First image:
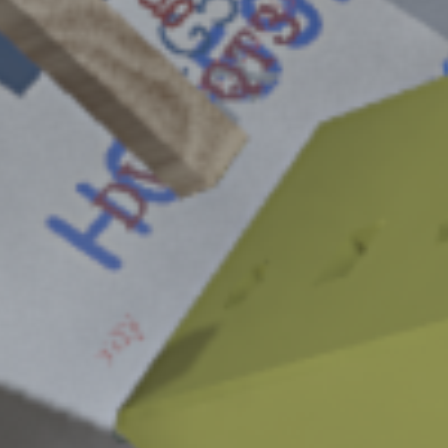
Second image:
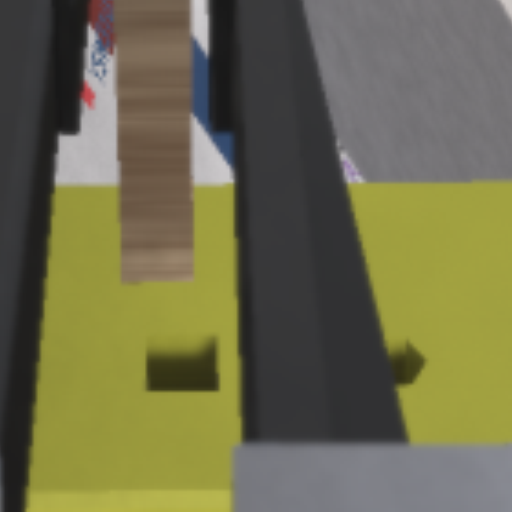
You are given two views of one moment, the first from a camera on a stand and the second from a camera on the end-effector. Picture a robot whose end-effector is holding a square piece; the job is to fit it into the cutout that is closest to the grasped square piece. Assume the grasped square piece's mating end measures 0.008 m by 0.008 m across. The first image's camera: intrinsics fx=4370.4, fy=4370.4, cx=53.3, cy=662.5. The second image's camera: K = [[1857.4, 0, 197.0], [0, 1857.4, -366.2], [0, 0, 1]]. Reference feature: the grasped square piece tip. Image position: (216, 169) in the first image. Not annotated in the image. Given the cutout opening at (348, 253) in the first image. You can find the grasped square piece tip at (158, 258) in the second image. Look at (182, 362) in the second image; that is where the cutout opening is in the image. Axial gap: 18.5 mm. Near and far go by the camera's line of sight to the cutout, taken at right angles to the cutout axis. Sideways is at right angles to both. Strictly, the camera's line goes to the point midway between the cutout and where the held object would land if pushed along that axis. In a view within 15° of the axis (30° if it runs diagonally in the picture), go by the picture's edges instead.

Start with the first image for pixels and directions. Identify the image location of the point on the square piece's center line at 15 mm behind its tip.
(124, 83)
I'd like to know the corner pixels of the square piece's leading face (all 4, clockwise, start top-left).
(217, 150), (250, 137), (214, 188), (182, 200)
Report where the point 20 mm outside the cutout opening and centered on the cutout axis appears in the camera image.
(228, 141)
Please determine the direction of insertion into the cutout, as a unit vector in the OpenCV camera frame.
[0.72, 0.63, 0.30]
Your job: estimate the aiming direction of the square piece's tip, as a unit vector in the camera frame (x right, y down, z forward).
[0.72, 0.63, 0.30]
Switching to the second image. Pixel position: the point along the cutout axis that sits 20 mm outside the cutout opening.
(180, 232)
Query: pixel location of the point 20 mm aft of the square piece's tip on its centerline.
(155, 117)
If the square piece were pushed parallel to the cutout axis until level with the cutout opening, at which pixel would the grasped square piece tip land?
(160, 379)
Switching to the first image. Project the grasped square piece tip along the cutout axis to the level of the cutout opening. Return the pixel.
(326, 272)
